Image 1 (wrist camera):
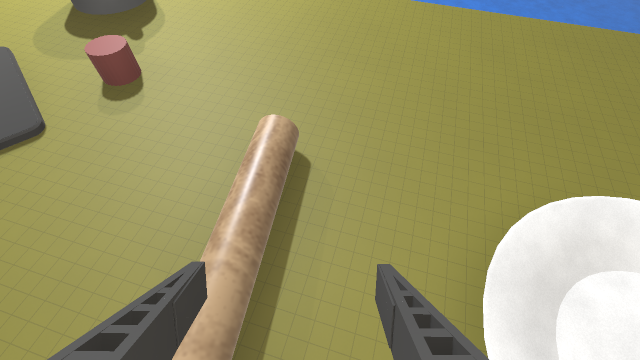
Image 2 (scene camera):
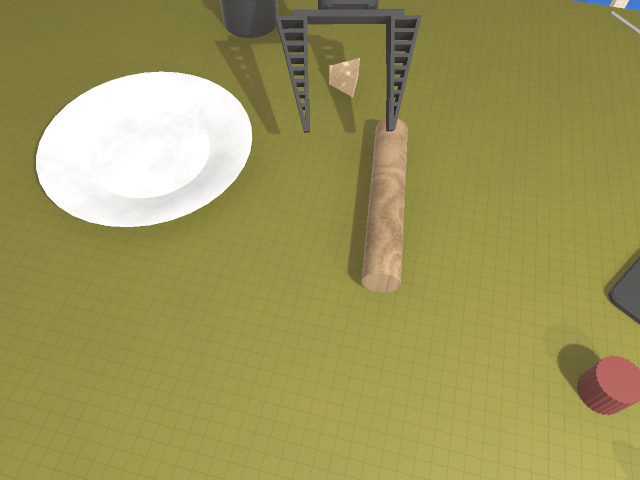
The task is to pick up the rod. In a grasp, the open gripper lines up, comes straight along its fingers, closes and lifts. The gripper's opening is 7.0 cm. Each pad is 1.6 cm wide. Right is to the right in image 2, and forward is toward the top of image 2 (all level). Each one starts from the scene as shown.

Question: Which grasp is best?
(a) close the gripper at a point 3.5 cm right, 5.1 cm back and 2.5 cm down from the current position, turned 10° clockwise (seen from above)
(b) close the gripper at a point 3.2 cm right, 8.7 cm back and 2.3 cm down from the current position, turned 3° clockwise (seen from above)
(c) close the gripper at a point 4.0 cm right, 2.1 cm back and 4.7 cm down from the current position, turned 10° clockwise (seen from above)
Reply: (c)

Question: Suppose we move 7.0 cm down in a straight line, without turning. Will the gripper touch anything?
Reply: Yes

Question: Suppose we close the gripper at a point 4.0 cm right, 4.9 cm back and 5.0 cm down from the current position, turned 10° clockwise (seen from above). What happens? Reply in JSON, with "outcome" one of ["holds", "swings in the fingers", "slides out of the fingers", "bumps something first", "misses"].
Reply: {"outcome": "holds"}

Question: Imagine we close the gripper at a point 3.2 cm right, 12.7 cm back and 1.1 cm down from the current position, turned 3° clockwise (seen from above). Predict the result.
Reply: The fingers miss it, and close on air.

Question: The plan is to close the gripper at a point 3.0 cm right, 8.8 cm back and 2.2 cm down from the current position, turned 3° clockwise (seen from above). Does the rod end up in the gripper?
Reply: No

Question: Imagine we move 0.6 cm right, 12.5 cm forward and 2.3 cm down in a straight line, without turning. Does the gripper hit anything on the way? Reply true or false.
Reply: false

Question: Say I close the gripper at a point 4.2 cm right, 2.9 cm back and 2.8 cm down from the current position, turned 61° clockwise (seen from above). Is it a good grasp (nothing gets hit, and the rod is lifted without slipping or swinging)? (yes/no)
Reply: no

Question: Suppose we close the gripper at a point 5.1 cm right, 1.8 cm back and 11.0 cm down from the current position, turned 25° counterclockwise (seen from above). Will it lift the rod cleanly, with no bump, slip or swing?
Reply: No

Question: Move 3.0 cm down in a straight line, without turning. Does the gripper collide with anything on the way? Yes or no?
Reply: Yes

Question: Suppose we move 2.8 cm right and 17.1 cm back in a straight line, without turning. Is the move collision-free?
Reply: Yes
